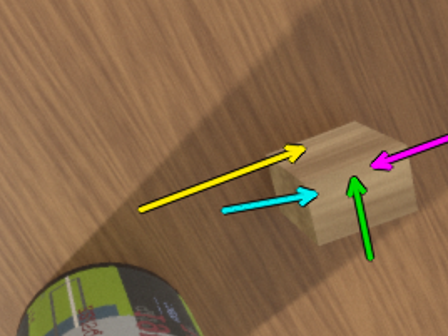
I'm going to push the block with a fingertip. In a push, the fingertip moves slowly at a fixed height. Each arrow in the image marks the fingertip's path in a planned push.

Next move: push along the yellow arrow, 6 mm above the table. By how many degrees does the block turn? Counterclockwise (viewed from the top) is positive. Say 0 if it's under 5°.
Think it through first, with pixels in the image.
The push goes from (140, 209) to (301, 149).
In the image, it goes mostly right.
The center of mass is at (337, 181). Projected to the push's height, it's at (323, 171).
The push's line passes above the center of mass.
Pushing right, above the center of mass, turns it clockwise.
Answer: -20
